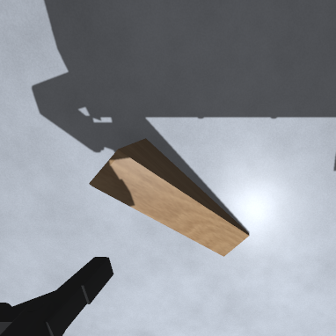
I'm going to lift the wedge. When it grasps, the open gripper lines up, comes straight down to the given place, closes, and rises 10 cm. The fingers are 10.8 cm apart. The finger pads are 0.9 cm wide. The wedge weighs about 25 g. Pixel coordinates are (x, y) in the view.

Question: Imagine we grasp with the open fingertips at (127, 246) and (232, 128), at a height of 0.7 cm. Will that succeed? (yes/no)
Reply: yes
